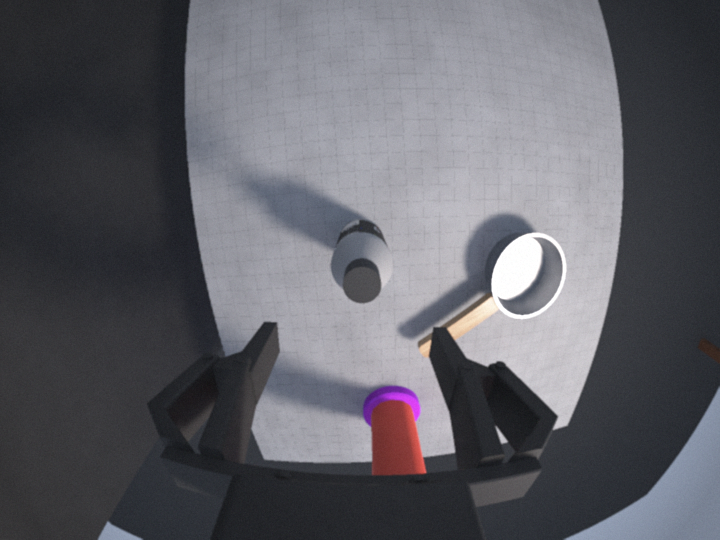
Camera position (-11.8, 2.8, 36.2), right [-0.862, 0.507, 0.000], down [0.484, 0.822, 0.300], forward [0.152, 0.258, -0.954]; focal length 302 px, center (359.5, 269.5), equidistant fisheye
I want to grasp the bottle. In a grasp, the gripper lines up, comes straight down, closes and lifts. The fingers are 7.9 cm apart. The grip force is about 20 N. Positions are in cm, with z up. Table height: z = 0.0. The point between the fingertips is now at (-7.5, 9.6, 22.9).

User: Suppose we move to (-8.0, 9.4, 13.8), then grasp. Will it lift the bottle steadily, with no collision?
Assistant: Yes

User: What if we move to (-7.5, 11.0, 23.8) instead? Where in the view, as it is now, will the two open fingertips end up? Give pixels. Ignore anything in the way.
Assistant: (291, 367) and (445, 371)

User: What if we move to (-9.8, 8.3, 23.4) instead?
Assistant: (297, 302) and (462, 306)
